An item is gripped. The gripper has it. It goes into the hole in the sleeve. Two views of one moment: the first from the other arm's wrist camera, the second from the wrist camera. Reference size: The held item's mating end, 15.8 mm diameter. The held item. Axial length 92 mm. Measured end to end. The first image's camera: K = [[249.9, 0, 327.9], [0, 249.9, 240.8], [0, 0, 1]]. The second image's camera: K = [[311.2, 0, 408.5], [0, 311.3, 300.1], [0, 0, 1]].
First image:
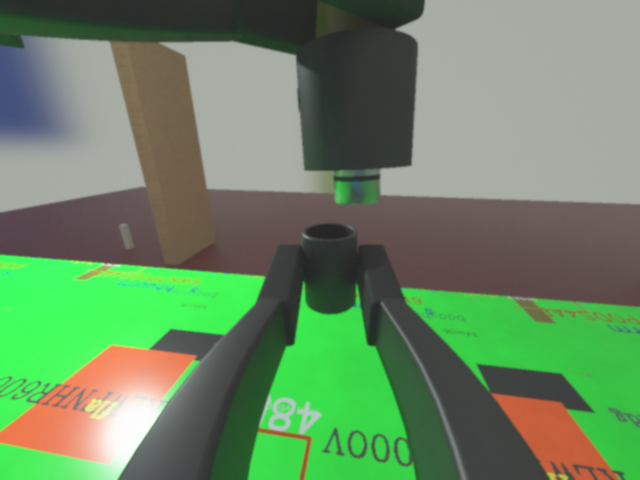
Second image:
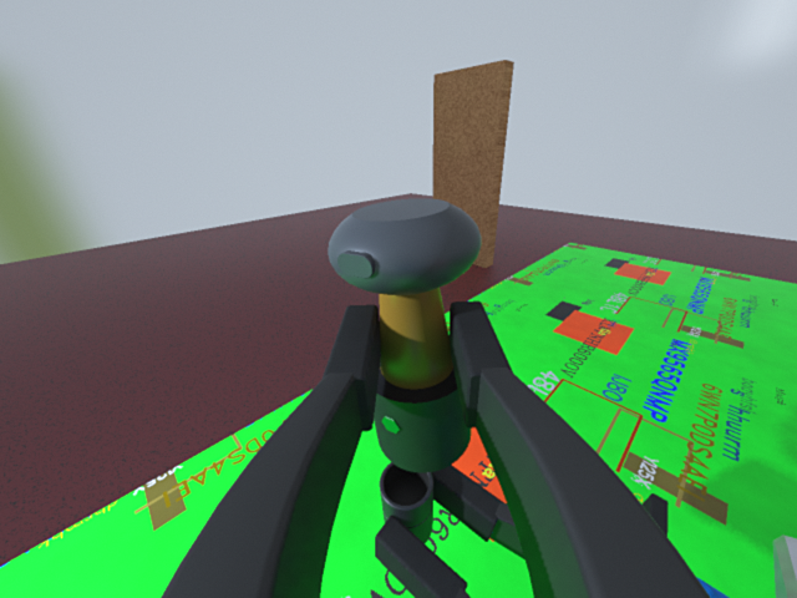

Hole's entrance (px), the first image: x=329, y=230
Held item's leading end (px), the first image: x=357, y=200
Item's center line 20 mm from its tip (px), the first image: x=356, y=138
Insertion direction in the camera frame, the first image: [0.01, 0.93, 0.36]
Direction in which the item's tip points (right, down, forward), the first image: [0.05, 0.95, 0.31]
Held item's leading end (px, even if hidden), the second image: x=425, y=447
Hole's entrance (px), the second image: x=406, y=480
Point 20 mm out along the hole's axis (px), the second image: x=404, y=447
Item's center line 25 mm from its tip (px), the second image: x=421, y=400
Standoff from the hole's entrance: 11.9 mm
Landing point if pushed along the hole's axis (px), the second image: x=426, y=466
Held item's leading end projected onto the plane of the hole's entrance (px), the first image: x=356, y=233
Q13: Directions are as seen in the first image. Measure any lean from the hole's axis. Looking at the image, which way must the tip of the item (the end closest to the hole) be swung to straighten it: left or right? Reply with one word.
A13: left
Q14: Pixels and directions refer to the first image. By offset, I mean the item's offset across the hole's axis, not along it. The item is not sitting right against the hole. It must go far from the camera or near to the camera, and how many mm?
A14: Far from the camera, by 2.5 mm.
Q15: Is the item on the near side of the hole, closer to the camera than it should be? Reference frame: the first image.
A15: Yes
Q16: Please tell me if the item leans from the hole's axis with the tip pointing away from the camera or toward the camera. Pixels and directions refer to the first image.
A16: Toward
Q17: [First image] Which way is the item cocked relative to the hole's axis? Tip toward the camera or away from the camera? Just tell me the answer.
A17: Toward
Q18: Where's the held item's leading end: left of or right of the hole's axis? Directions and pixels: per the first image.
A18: Right
